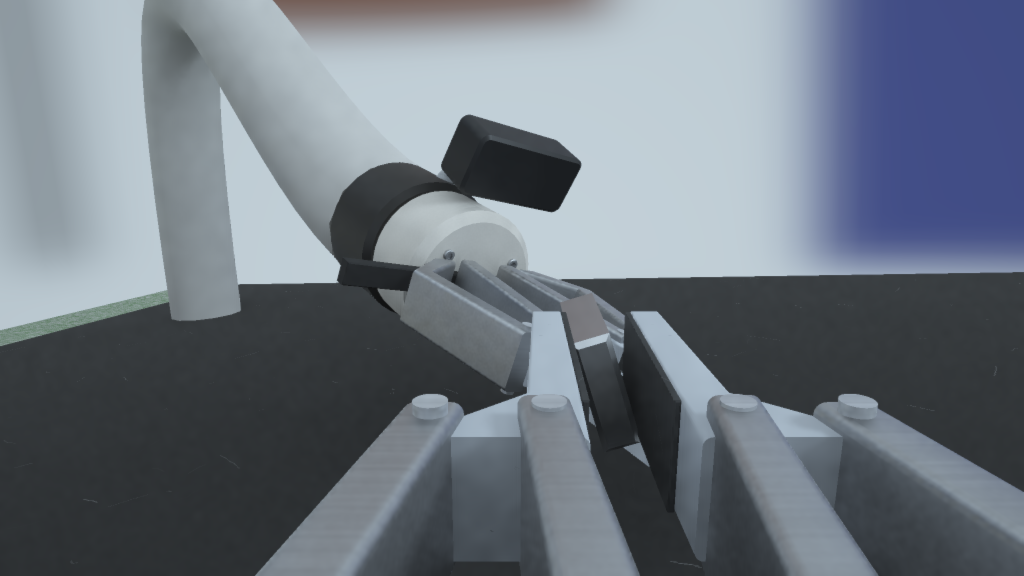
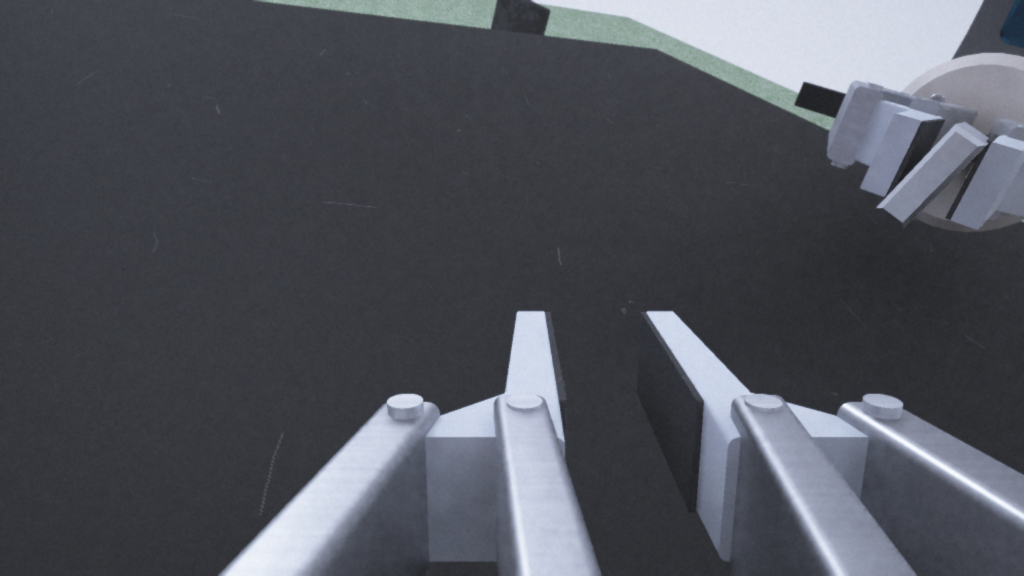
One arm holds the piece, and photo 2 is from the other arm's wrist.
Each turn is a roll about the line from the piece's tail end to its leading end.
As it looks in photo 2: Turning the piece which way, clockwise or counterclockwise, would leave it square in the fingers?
Counterclockwise
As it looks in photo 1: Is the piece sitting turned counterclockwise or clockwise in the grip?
Counterclockwise
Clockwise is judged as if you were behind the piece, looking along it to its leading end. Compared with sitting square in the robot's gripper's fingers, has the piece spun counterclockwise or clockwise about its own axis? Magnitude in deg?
Counterclockwise, 17°
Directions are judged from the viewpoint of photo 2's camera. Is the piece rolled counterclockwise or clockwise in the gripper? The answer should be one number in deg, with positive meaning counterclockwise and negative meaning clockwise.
-17
